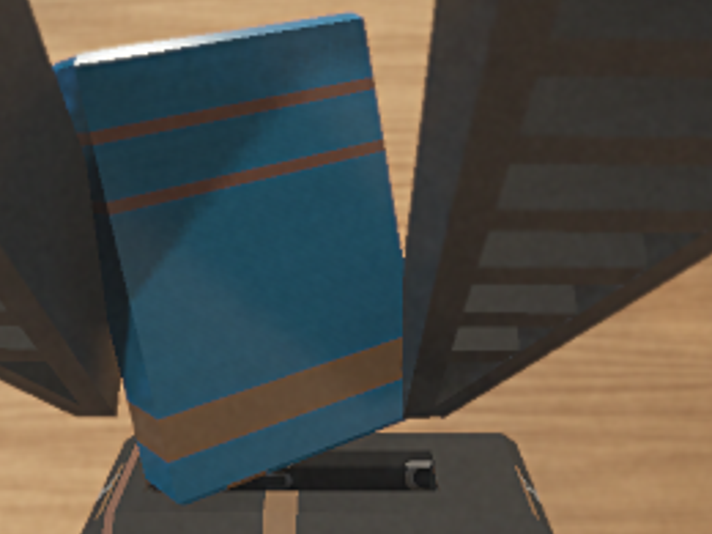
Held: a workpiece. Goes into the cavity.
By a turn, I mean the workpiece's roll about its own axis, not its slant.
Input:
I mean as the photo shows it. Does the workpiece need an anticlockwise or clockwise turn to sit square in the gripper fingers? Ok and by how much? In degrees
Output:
30° clockwise
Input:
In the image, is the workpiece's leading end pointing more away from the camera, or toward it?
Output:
away
